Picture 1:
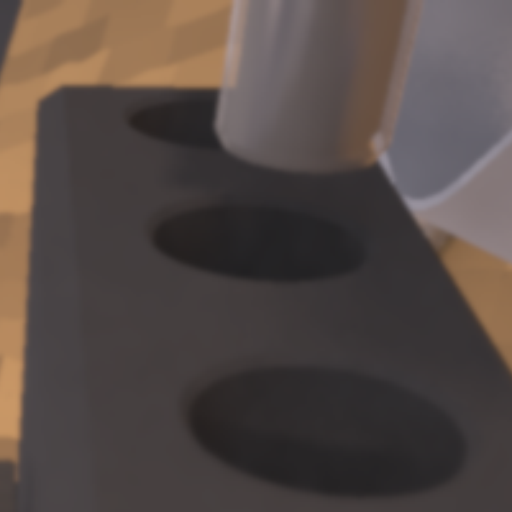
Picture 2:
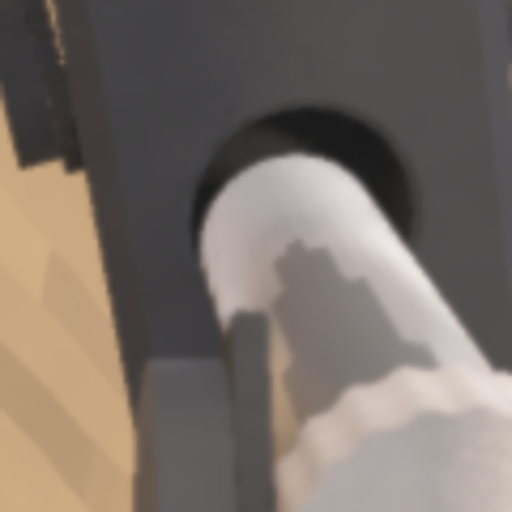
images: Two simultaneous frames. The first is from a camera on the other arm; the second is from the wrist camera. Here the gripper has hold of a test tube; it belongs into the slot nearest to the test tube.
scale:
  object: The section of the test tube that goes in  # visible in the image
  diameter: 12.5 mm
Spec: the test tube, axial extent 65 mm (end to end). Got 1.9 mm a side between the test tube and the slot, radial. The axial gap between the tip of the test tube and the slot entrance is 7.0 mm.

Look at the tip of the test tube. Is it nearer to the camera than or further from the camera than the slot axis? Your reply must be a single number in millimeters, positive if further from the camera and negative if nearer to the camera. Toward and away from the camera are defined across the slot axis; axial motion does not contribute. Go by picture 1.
0
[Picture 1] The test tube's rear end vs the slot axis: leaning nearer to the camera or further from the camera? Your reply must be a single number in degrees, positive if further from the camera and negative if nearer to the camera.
0.0
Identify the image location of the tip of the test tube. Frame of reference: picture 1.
(300, 145)
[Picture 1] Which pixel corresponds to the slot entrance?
(259, 235)
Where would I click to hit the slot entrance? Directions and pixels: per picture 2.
(302, 221)
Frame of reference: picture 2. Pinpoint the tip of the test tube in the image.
(289, 242)
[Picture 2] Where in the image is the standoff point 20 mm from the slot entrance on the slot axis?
(341, 287)
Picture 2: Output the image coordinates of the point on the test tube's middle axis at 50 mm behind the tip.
(401, 468)
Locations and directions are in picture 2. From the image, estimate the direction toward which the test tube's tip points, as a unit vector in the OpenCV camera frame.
[0.04, -0.40, 0.91]
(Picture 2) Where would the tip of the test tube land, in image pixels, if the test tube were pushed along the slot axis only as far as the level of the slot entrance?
(277, 221)
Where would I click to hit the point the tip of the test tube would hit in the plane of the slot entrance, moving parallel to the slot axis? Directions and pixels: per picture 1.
(283, 238)
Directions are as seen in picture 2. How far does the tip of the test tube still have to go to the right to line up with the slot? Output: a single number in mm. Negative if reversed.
+2
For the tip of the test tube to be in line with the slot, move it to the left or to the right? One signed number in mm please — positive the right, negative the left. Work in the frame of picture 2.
+2
